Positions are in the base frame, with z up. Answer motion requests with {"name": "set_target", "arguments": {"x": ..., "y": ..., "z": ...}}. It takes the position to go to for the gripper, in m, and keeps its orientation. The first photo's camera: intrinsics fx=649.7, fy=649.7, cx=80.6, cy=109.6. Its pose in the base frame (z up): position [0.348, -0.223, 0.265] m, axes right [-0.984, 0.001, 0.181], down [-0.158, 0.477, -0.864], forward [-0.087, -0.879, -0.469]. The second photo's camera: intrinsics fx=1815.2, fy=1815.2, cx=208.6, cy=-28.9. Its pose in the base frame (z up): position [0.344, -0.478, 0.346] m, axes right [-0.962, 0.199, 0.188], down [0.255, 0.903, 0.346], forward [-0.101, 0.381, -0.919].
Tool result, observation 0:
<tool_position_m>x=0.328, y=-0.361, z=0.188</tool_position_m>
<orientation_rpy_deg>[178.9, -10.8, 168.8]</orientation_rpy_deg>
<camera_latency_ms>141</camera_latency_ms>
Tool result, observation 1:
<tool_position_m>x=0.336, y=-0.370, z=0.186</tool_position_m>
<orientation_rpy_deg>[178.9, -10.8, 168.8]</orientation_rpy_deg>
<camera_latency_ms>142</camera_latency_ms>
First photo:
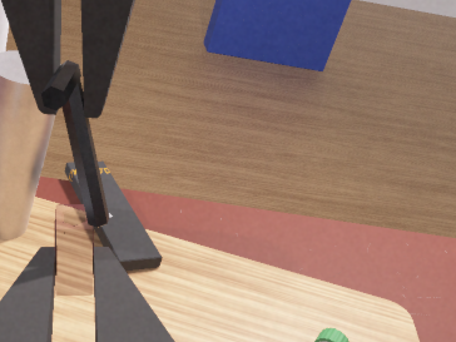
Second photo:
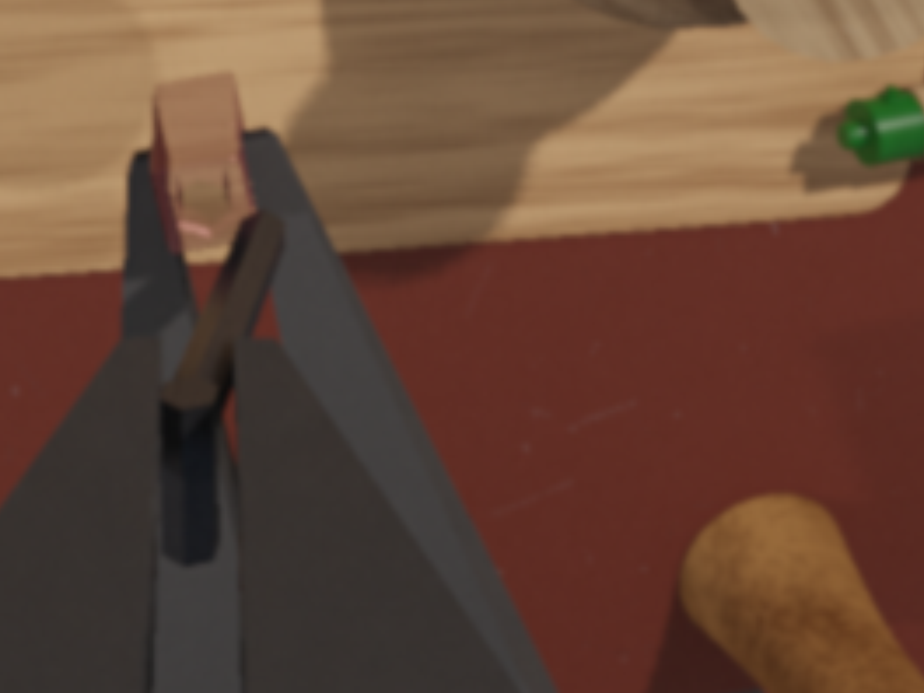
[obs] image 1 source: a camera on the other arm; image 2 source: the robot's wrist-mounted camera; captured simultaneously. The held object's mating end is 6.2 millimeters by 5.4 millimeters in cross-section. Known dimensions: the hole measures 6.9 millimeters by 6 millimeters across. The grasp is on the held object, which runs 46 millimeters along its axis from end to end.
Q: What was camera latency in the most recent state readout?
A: 142 ms

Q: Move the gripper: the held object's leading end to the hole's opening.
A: {"name": "set_target", "arguments": {"x": 0.342, "y": -0.374, "z": 0.184}}

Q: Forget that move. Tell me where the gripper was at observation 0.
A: x=0.328, y=-0.361, z=0.188

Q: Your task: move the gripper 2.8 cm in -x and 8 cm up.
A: {"name": "set_target", "arguments": {"x": 0.308, "y": -0.370, "z": 0.266}}
